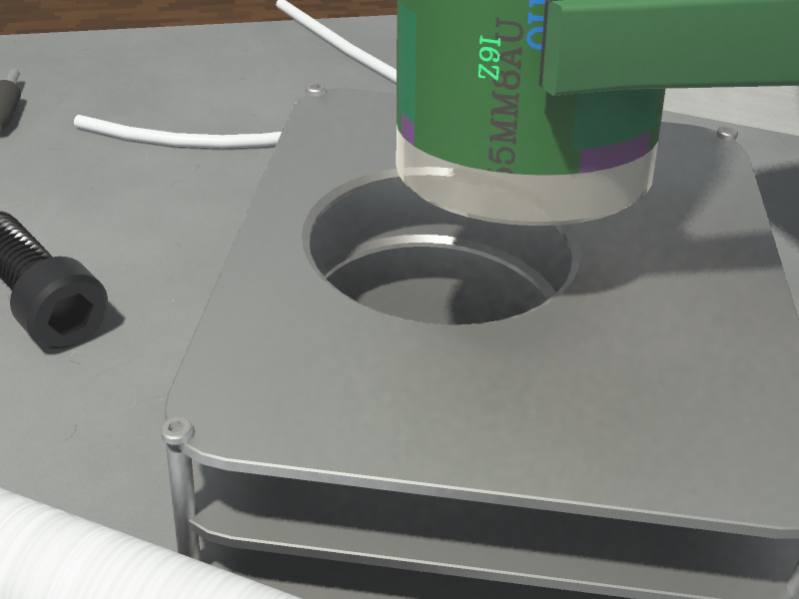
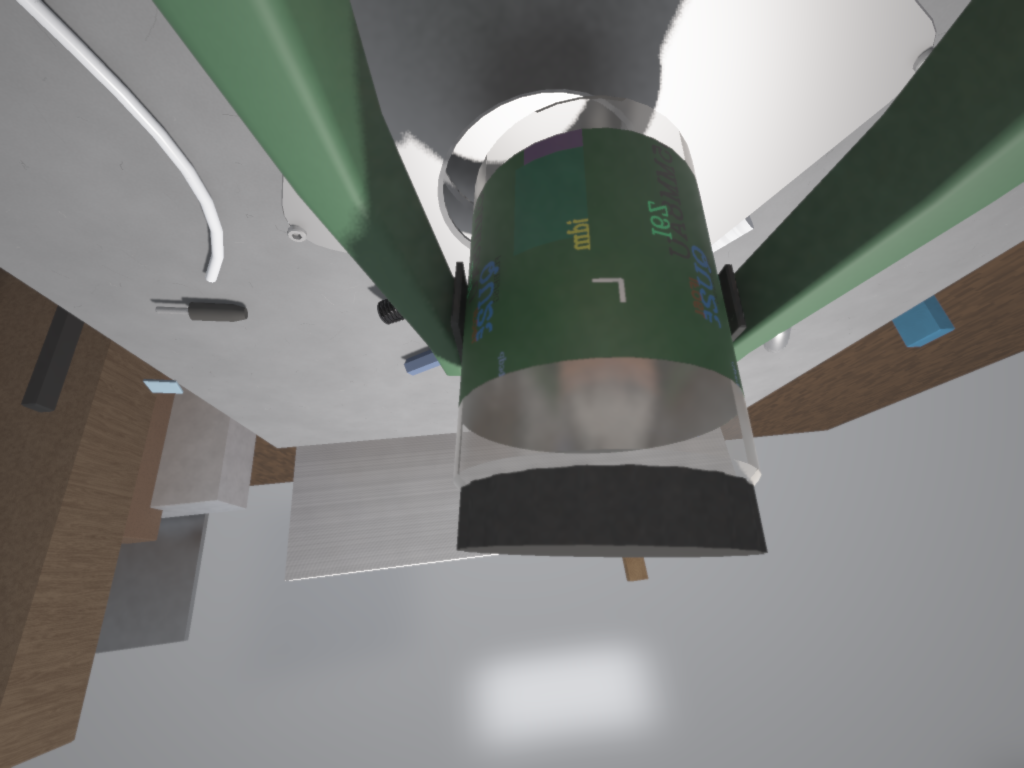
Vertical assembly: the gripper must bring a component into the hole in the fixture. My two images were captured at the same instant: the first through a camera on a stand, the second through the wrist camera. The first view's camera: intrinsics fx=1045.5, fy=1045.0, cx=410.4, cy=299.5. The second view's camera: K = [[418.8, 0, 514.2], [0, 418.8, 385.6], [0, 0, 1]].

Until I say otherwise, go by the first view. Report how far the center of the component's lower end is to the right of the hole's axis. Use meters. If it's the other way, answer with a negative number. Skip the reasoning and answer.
+0.0192
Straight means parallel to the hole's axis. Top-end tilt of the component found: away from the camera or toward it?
The top end is tilted 7° away from the camera.
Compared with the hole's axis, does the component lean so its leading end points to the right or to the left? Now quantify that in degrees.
right, 4°
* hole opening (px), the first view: [441, 237]
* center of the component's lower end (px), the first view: [523, 173]
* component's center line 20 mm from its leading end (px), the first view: [528, 98]
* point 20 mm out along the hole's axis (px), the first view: [447, 173]
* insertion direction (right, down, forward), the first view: [-0.06, 0.79, 0.61]
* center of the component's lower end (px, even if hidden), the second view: [579, 199]
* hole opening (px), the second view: [540, 196]
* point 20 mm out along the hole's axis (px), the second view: [548, 237]
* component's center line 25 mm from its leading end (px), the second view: [583, 263]
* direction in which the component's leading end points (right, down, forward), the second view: [0.02, -0.92, 0.40]
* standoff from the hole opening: 0.0220 m
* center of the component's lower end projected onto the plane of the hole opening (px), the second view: [567, 151]
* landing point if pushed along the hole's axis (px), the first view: [512, 243]
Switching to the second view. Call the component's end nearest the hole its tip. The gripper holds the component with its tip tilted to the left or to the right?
The tip is tilted to the right.
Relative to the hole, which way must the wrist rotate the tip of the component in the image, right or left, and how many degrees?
Left, 8 degrees
